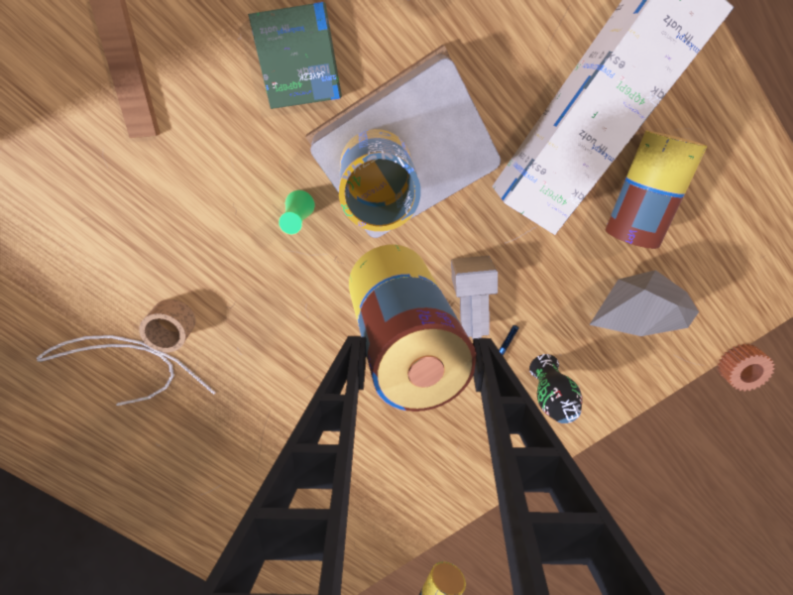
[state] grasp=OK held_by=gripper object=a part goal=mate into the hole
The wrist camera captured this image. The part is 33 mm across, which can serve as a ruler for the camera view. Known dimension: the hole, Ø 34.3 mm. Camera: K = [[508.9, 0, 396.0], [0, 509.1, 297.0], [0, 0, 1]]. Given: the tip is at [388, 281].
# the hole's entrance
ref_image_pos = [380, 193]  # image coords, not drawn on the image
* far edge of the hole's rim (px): [384, 226]
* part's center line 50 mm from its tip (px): [417, 350]
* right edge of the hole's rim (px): [415, 189]
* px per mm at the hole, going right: 2.1
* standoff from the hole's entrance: 55.2 mm
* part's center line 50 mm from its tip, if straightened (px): [398, 358]
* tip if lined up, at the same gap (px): [387, 244]
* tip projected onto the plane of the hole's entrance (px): [381, 226]

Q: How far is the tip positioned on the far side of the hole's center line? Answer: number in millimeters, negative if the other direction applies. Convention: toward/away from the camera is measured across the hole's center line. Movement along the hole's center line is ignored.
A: 16.8

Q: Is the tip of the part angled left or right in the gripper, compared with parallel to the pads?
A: left

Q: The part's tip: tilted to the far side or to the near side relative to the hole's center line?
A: far side

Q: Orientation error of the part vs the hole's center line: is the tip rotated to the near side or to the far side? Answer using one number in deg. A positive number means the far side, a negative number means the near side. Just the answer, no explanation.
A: 2
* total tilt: 8°
